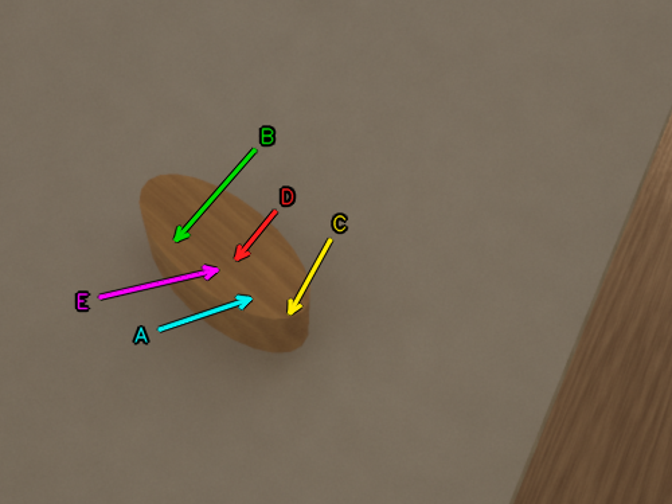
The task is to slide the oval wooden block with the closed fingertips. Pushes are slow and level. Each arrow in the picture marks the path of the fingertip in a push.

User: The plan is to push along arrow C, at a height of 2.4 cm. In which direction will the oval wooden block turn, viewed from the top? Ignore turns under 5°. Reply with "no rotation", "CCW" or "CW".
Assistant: CW
